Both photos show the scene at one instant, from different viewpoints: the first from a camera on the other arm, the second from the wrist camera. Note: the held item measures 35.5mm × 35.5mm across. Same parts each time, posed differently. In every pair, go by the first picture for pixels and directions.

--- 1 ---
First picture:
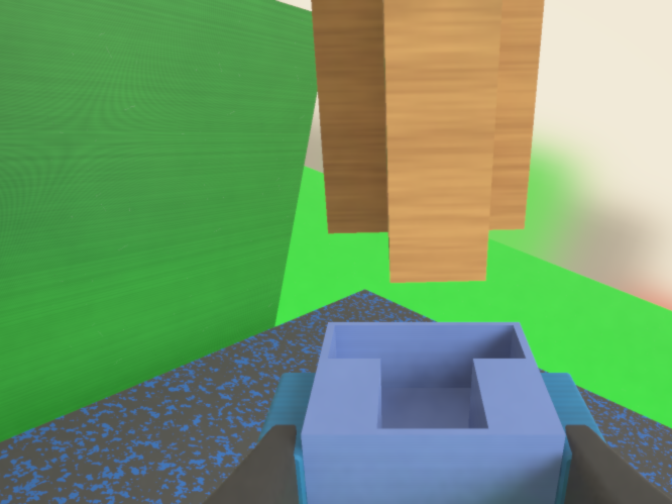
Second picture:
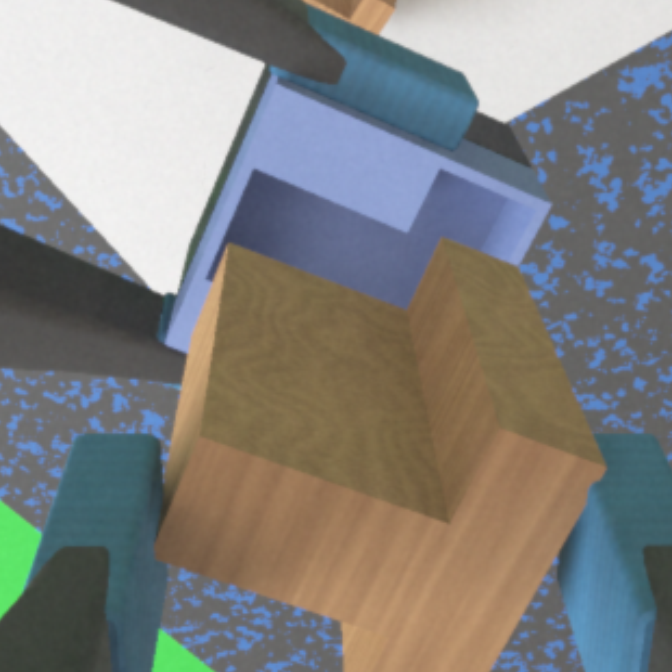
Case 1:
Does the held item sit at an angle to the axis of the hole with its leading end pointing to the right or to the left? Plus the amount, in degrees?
1 degree right
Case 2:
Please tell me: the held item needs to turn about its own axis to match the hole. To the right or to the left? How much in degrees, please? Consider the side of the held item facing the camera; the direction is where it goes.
2 degrees left
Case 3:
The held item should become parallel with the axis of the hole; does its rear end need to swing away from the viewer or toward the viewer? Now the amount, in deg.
0 degrees
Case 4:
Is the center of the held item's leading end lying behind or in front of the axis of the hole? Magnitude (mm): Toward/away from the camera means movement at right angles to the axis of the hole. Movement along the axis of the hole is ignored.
4 mm in front
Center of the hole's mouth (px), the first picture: (427, 369)
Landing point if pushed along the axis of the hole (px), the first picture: (425, 378)

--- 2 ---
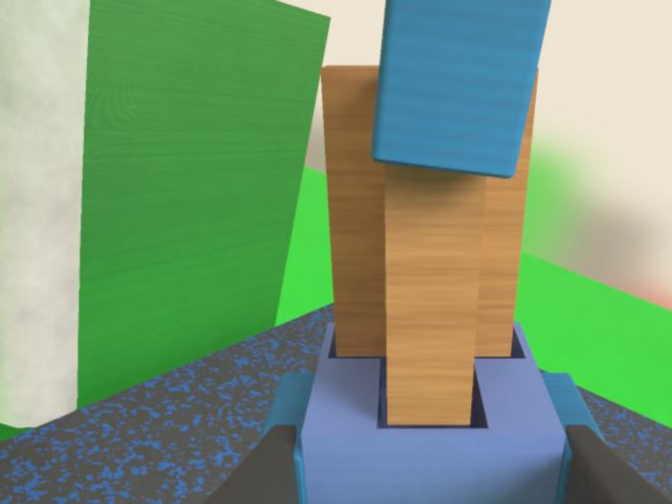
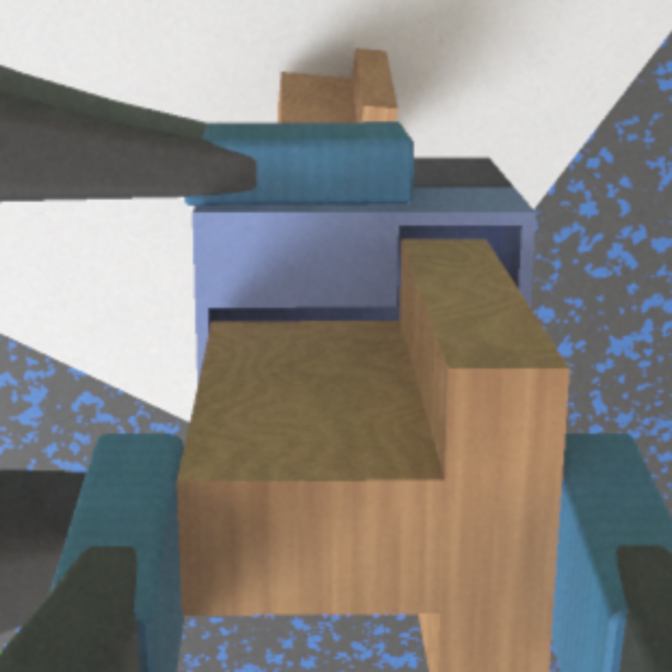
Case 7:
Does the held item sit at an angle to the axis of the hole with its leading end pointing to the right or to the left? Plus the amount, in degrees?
0 degrees
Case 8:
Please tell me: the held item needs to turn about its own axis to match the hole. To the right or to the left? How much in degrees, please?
0 degrees
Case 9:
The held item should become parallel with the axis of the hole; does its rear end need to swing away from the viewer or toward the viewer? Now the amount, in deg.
1 degree toward
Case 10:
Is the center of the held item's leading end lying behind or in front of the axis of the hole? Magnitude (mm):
2 mm in front
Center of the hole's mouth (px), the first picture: (427, 369)
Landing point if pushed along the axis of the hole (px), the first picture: (424, 374)

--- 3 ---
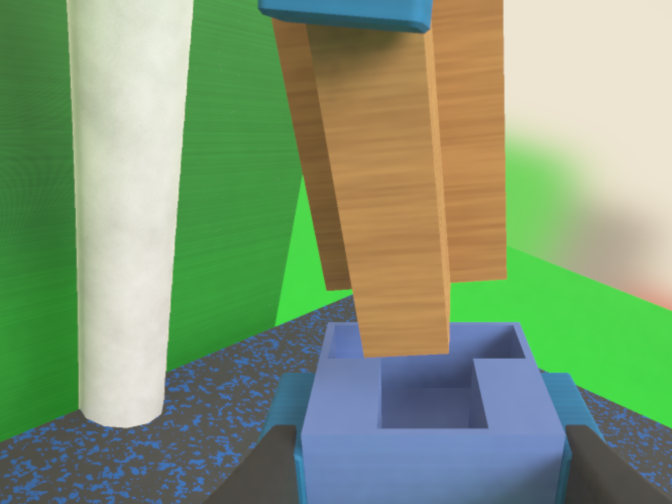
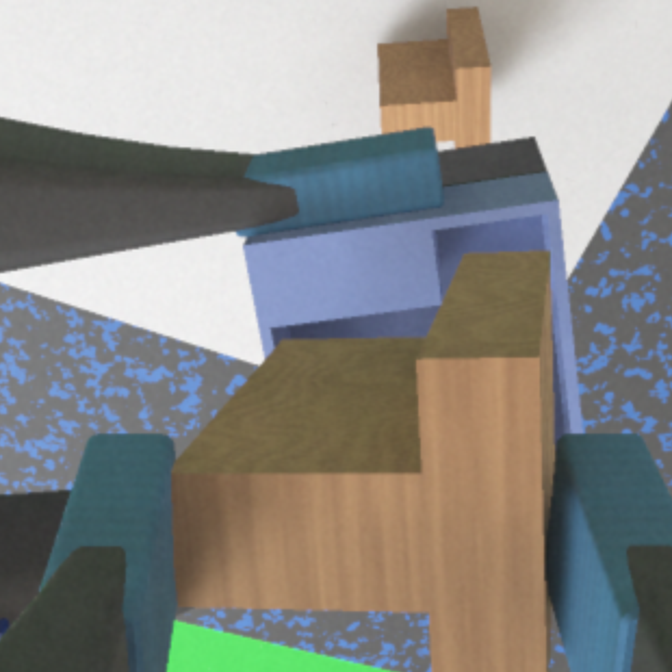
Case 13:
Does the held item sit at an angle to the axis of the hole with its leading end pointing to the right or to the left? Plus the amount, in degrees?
6 degrees right
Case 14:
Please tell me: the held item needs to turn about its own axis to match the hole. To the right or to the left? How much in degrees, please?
5 degrees right
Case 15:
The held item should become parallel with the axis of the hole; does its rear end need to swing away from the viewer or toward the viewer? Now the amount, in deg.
5 degrees away
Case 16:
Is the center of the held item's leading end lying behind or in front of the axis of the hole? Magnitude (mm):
0 mm
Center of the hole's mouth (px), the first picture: (427, 369)
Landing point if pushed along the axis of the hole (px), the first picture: (411, 369)

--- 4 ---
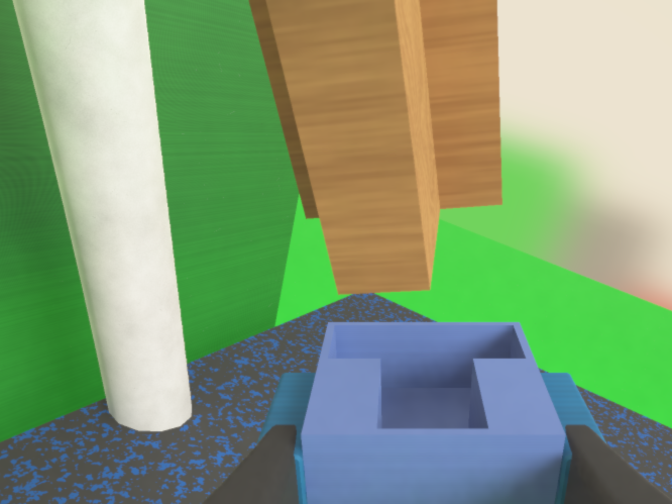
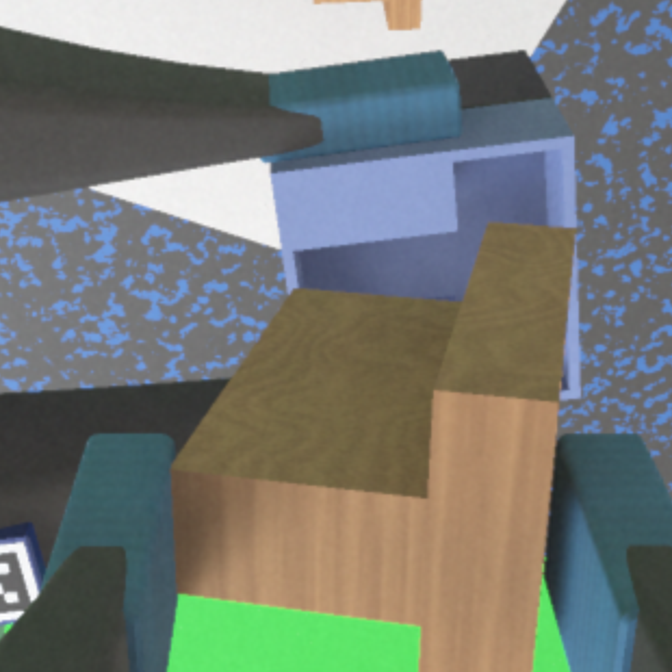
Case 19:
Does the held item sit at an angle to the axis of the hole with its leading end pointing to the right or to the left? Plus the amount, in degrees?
7 degrees right
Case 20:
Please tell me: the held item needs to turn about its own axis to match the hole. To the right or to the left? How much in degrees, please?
7 degrees right
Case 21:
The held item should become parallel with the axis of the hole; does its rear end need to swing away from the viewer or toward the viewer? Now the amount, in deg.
12 degrees away
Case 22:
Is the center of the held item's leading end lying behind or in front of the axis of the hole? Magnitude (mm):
3 mm in front
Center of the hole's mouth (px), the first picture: (427, 369)
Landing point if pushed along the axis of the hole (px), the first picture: (397, 377)

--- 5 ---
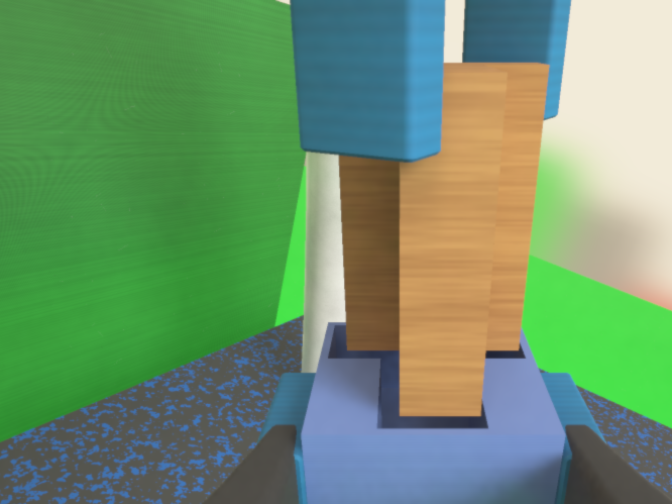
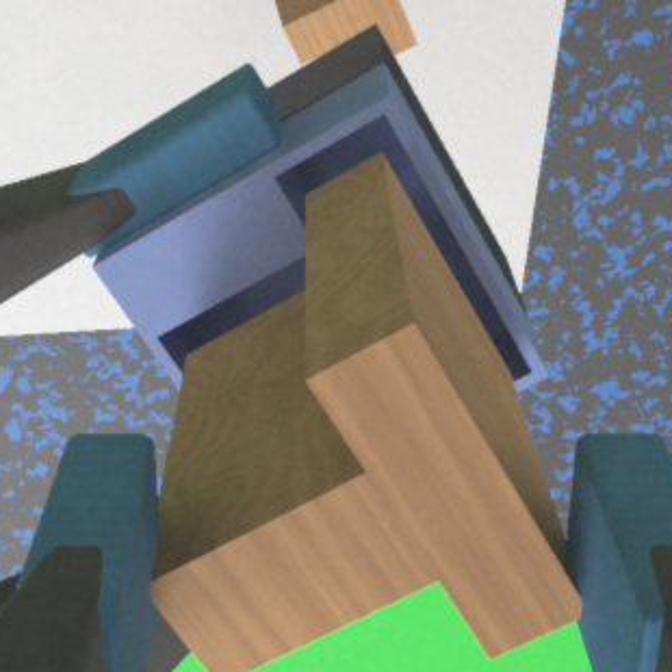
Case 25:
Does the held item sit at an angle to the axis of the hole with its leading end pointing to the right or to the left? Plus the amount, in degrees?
0 degrees
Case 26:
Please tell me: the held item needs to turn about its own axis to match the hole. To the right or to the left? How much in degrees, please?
0 degrees
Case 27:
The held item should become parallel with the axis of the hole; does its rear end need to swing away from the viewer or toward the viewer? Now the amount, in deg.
1 degree toward
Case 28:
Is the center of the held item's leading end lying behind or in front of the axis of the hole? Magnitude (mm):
0 mm
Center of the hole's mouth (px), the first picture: (427, 369)
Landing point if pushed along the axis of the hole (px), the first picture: (434, 369)
